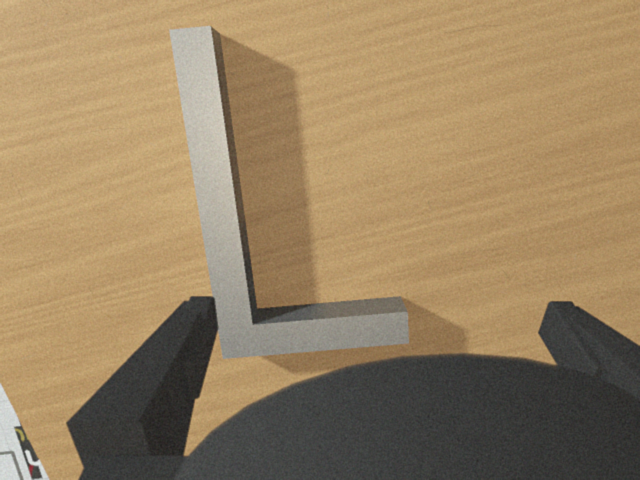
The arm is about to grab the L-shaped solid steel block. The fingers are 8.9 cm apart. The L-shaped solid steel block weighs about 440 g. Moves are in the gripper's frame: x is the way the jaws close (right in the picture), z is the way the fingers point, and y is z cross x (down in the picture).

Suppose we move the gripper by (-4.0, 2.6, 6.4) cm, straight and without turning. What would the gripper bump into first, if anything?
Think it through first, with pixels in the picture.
Path of the gripper's tip: (380, 315) to (262, 262)
Height above the table: 8.9 cm to 2.1 cm
Nothing is in the way.
Answer: Nothing

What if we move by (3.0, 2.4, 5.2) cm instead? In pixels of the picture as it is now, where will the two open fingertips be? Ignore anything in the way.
(323, 275) and (547, 278)

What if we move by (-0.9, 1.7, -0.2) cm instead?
(189, 363) and (496, 367)

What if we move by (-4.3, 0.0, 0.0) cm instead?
(58, 310) and (386, 315)

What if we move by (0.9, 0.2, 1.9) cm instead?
(258, 278) and (544, 282)

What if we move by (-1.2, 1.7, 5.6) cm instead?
(216, 255) and (441, 258)

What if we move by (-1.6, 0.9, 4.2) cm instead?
(195, 255) and (442, 259)

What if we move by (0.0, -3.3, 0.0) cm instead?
(204, 203) and (578, 209)

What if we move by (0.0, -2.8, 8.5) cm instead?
(250, 120) and (472, 124)
